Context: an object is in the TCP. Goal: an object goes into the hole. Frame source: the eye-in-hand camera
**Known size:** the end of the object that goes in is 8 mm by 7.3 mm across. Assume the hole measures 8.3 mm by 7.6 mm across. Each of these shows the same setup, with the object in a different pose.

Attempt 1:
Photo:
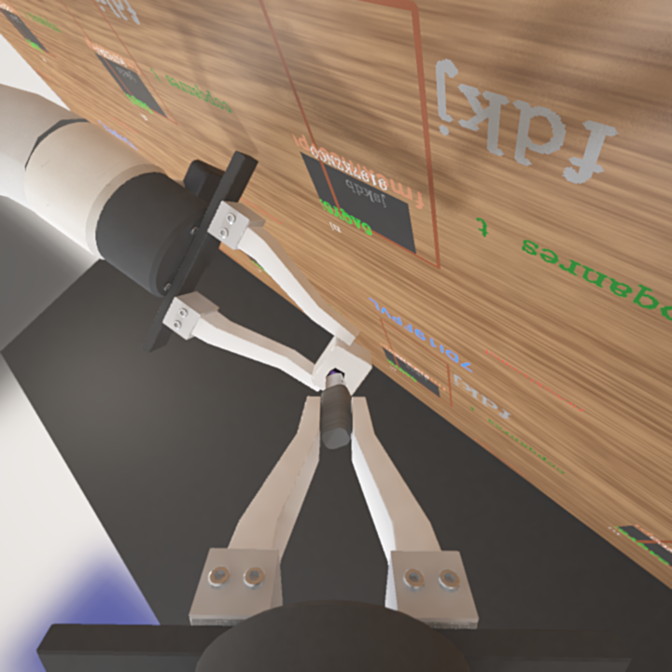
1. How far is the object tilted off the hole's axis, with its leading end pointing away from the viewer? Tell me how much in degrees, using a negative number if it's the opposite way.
-3
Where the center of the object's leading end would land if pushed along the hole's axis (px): [337, 369]
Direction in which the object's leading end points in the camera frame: [0.01, -0.42, 0.91]

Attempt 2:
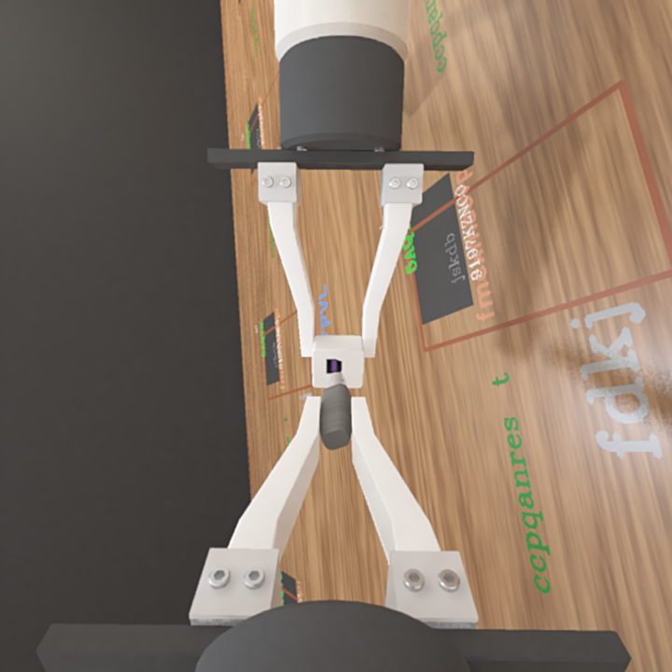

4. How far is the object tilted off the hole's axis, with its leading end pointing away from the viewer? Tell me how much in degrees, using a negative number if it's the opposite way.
-2
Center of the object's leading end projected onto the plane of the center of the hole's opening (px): [336, 368]
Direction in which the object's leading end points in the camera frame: [0.01, -0.45, 0.89]
